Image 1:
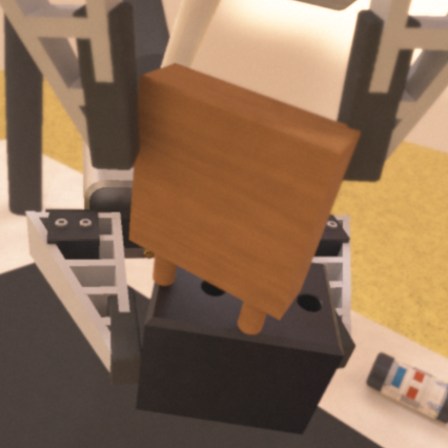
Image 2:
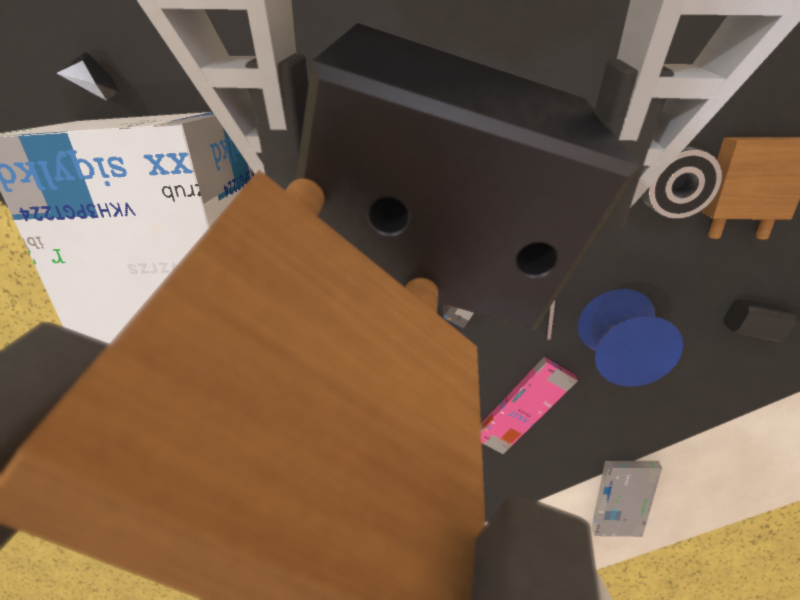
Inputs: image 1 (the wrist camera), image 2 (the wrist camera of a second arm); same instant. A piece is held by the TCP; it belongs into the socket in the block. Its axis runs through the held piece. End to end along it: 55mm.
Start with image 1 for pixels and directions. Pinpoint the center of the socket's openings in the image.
(261, 294)

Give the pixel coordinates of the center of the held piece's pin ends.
(204, 302)

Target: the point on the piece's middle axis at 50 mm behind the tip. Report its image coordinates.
(242, 123)

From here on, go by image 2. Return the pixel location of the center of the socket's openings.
(463, 238)

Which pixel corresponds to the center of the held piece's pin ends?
(367, 245)

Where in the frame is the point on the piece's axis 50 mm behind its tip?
(281, 539)

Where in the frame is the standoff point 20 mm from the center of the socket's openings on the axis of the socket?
(465, 314)

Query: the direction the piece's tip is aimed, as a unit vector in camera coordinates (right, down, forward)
[0.10, -0.62, 0.78]

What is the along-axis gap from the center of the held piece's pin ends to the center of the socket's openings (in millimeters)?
0.2 mm

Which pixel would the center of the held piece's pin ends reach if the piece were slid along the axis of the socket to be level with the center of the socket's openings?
(367, 244)

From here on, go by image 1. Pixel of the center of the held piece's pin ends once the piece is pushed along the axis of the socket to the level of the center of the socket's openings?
(204, 302)

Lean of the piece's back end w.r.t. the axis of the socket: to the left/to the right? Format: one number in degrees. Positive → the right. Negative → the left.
0

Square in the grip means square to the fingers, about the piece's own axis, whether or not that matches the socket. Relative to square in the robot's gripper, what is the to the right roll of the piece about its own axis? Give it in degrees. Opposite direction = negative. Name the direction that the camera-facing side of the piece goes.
-28

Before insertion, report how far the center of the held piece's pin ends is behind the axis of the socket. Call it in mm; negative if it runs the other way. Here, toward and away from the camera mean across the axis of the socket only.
-8.8

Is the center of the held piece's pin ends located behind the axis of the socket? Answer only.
No

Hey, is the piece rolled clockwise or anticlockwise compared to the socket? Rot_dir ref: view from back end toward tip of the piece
Clockwise

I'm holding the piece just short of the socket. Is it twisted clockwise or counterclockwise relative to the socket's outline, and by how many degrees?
Clockwise, 28 degrees.

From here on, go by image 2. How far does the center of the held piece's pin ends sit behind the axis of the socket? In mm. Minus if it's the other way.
3.8

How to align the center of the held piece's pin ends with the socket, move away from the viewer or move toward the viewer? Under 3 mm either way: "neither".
Toward
